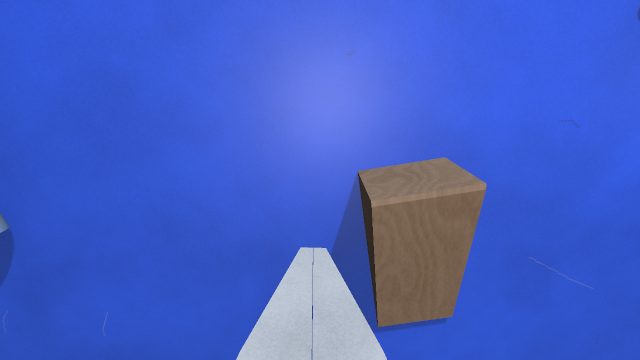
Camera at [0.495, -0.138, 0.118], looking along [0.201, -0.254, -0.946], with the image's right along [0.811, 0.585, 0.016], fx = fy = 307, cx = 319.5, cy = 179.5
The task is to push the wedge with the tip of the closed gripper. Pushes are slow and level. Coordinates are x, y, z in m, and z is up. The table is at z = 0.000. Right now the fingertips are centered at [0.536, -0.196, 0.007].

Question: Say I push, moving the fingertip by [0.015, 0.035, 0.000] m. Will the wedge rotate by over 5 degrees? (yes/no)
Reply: yes

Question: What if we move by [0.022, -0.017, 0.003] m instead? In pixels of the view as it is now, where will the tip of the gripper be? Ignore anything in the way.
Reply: [331, 312]
